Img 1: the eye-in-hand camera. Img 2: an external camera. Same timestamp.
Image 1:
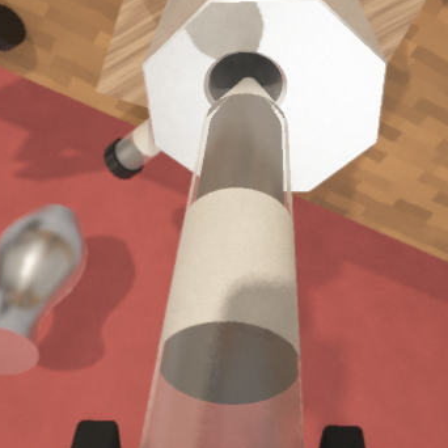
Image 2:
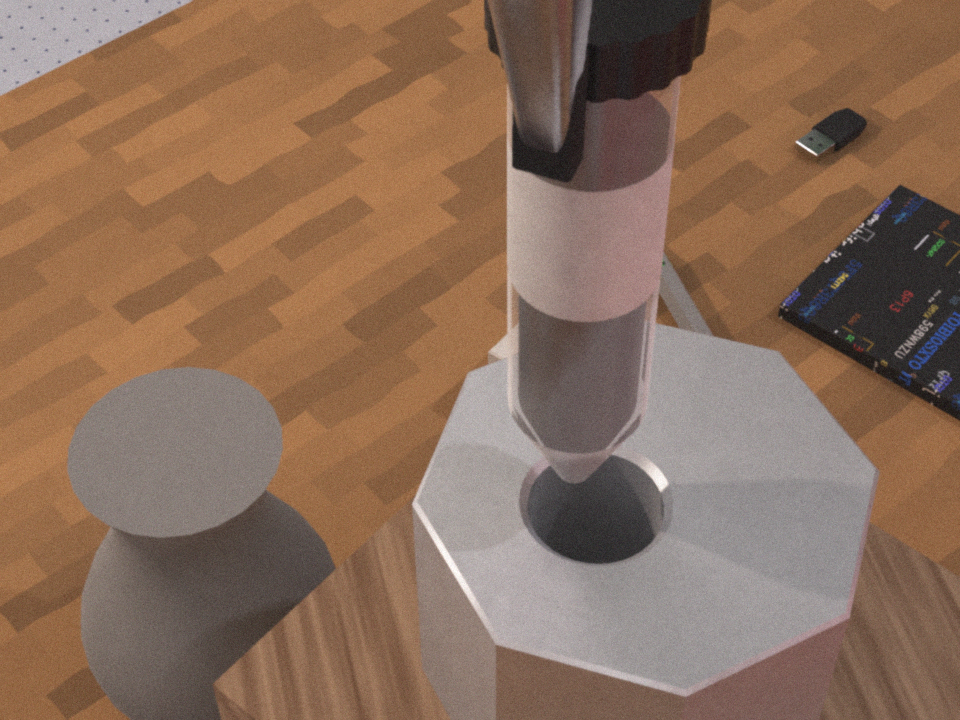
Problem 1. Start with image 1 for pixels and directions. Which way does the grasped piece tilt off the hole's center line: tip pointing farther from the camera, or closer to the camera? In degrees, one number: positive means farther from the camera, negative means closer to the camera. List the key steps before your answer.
Tip at [248, 85]
50 mm back along its center line: [241, 184]
If it were straight, that would be at [246, 184]
The difference has a component of 0.2 px farther from the camera
At about 2.64 px/mm, that's 0.2 / 2.64 = 0.1 mm
Its tail end leans asin(0.1 / 50) = 0° that way
=> 0
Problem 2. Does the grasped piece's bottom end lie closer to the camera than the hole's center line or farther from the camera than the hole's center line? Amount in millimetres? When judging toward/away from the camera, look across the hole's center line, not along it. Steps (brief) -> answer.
Image 1: tip at [248, 85], hole at [245, 87]
Image 2: tip at [573, 469], hole at [596, 501]
Let g be the gap along the axis, d the offset away from image 1's camera, and s the offset to the right in image 1
s ≈ 1.2 mm
In image 1 it looks -0.6 mm out along the axis: 0.56 g + 0.83 d = -0.6
In image 2 it looks 6.4 mm out along the axis: 0.59 g - 0.2 d + 0.78 s = 6.4
Solving: g = 7.3 mm, d = -5.7 mm
=> 5.7 mm closer
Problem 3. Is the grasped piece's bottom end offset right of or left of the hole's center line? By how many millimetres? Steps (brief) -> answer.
Tip at [248, 85], hole at [245, 87]
Gap along the axis ≈ 7.3 mm
Pushed straight in, it lands at [248, 74]
Its miss has a component of 3.1 px right
Scale that way ≈ 2.56 px/mm
Offset = 3.1 / 2.56 = 1.2 mm
=> 1.2 mm right
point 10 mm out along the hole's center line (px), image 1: [245, 102]
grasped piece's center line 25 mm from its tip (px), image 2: [577, 397]
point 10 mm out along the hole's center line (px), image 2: [598, 473]
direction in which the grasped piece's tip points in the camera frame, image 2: [0.01, 0.63, 0.78]
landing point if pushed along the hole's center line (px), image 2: [572, 490]
